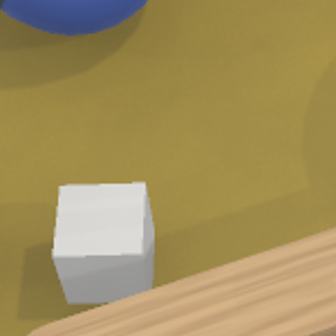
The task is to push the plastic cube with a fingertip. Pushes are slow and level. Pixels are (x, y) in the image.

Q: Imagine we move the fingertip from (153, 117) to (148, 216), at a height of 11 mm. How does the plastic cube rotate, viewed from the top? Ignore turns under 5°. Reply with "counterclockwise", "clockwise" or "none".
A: clockwise
